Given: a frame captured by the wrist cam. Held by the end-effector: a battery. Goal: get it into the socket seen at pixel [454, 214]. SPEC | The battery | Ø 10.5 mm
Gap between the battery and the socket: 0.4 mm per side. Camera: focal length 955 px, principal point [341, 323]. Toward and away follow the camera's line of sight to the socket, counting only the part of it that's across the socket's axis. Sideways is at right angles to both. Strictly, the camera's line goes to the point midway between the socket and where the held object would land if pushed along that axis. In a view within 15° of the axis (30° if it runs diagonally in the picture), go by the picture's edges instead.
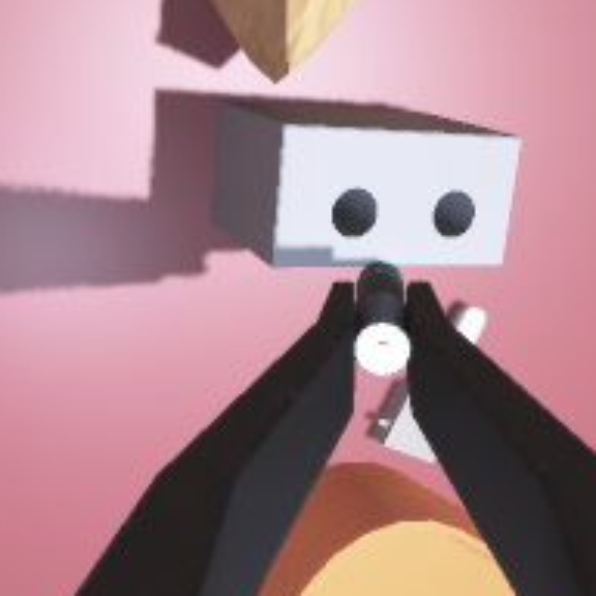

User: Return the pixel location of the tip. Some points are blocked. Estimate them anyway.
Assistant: [380, 283]
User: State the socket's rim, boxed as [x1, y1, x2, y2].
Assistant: [432, 190, 474, 237]
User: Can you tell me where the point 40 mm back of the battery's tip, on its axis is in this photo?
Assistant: [382, 342]
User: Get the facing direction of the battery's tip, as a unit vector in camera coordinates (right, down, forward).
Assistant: [0.03, -0.32, 0.95]
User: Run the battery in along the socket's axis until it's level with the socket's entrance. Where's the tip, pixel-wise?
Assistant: [376, 280]
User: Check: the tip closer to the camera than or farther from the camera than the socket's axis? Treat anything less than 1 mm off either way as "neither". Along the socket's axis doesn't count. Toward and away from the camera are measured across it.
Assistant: closer
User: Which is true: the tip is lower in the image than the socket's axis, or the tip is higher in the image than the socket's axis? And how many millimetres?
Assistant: lower, 22 mm
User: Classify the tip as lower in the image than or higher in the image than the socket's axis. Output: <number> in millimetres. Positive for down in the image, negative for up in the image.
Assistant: 22
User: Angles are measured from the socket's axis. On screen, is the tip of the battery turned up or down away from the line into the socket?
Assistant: up
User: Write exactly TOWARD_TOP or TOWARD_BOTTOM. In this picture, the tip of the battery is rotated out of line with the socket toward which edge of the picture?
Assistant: TOWARD_TOP
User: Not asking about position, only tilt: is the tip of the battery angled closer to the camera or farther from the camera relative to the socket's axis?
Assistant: farther
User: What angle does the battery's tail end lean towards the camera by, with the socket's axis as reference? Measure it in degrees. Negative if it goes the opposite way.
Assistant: 24
